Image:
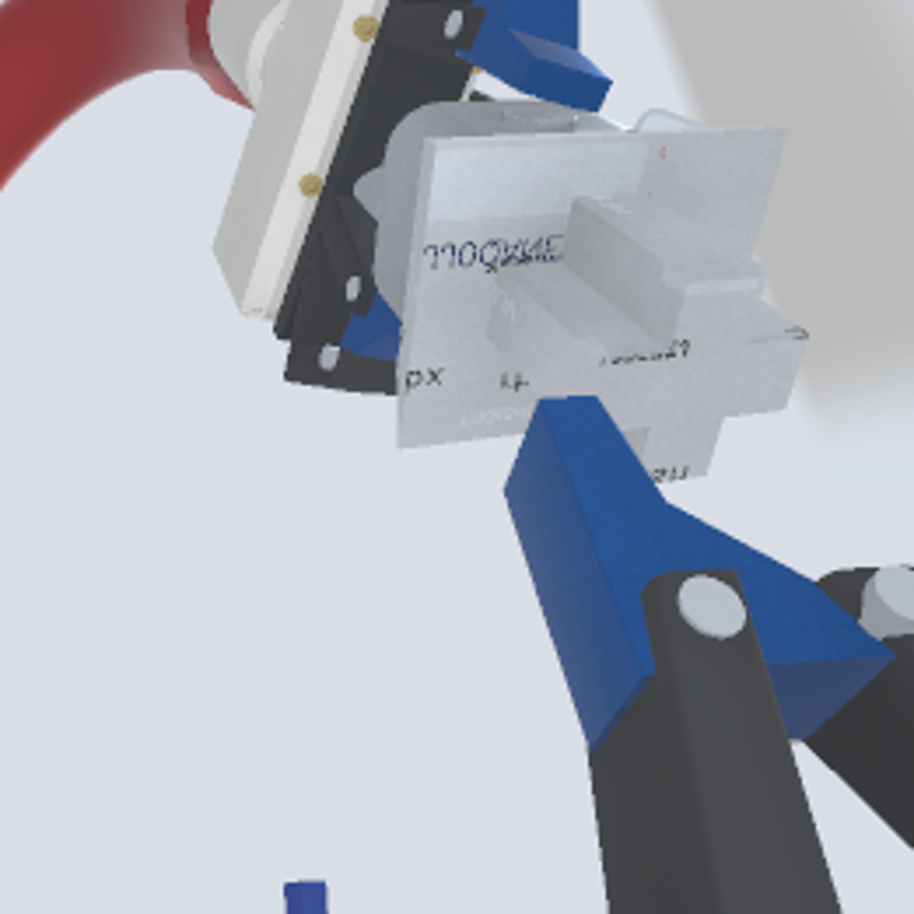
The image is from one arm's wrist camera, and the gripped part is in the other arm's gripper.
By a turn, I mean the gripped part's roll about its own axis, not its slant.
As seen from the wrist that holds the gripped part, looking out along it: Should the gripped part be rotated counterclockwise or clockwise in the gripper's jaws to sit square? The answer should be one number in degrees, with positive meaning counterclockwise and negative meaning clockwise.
15.8
